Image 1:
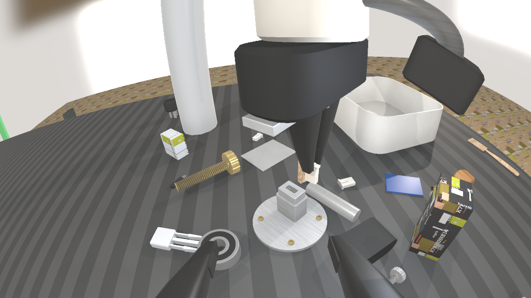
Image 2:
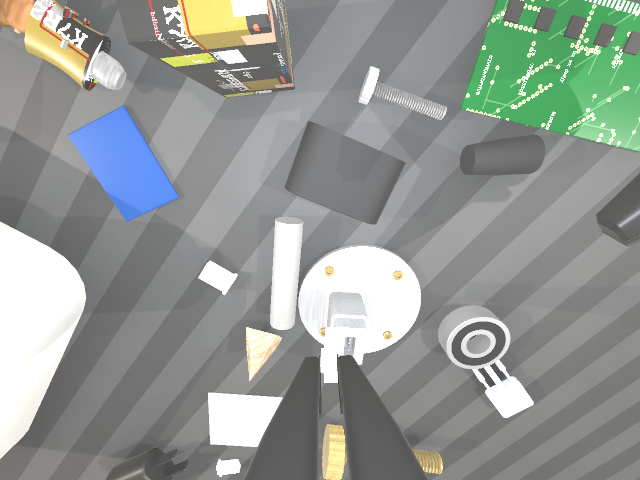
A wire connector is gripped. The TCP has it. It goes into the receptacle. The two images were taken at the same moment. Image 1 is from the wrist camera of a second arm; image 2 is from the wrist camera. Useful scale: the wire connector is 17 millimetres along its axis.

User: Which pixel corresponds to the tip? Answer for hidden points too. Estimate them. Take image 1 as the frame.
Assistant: (311, 181)
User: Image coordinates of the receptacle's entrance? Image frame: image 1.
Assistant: (291, 189)
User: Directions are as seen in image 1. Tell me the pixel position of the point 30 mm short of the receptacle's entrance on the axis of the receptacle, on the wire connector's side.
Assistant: (291, 162)
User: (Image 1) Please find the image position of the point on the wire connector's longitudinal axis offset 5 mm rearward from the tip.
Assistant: (311, 176)
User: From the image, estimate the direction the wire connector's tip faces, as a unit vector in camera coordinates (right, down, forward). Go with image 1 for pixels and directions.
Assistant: [0.05, 0.88, 0.47]
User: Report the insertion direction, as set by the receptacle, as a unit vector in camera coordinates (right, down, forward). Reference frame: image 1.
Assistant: [0.08, 0.85, 0.53]
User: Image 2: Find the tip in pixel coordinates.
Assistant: (331, 337)
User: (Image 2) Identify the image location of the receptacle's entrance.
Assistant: (349, 347)
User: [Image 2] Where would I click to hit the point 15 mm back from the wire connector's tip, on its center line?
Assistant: (330, 364)
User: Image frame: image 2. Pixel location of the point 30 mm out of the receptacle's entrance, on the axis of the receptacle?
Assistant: (358, 402)
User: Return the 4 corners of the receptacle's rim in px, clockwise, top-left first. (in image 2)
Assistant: (345, 336), (355, 337), (353, 357), (343, 356)
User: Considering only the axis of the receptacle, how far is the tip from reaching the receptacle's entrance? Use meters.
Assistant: 0.011 m
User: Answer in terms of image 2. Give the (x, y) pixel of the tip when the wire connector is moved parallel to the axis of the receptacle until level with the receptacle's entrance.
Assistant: (330, 321)
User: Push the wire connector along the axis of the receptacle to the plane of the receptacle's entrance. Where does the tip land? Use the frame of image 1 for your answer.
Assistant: (310, 190)
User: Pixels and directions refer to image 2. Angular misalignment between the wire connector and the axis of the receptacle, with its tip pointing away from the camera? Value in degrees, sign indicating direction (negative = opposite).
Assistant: -1
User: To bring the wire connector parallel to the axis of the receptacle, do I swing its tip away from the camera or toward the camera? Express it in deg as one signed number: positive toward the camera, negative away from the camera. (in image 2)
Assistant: -1
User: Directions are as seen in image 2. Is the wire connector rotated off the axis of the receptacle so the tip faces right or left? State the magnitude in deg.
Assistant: Right, 4°
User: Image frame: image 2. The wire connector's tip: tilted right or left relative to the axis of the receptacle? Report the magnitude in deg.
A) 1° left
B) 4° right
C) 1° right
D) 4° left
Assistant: B
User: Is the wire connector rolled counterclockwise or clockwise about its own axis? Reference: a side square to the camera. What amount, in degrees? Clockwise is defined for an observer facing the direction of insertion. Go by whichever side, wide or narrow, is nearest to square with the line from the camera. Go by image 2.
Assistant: Counterclockwise, 4°
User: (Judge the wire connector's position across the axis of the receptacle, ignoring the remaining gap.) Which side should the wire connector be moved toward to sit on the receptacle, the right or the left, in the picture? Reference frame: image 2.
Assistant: right
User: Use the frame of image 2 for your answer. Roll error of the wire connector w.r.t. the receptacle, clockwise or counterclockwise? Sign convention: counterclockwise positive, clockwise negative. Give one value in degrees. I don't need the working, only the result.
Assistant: 6
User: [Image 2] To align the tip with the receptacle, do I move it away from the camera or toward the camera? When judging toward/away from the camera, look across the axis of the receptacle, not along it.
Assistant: Away
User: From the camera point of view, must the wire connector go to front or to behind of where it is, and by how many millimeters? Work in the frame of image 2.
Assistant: To behind, 15 mm
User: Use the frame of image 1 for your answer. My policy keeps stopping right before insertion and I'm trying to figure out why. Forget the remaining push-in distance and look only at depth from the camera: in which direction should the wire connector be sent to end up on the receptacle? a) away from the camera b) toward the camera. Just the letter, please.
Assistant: a
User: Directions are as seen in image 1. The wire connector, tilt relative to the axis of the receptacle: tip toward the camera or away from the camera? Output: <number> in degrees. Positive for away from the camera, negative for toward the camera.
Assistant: -4
